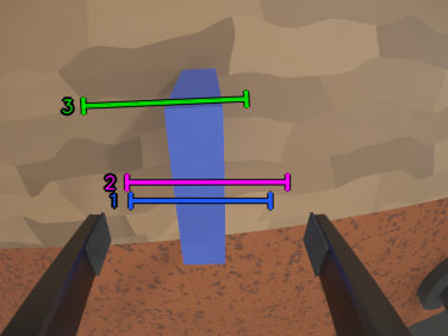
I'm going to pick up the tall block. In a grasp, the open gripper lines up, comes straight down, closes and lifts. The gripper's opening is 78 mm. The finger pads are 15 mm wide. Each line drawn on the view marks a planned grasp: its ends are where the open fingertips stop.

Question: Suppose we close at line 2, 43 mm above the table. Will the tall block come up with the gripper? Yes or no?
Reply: Yes
